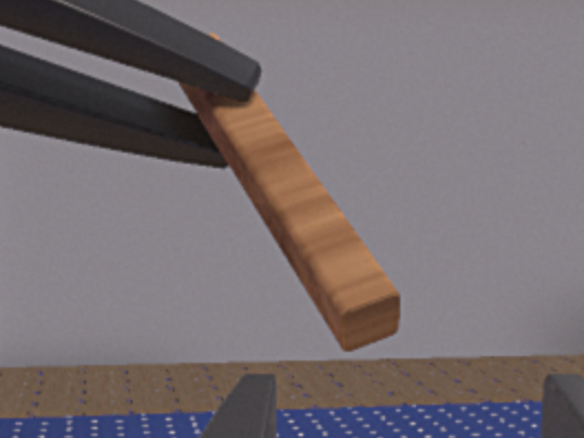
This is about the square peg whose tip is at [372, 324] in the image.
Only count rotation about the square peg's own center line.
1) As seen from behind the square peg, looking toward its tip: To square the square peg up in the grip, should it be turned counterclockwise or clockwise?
Counterclockwise
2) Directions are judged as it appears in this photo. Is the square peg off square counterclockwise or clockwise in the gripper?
Counterclockwise
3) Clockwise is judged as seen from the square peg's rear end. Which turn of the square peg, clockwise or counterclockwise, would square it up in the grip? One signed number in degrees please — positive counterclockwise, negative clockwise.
+18.0
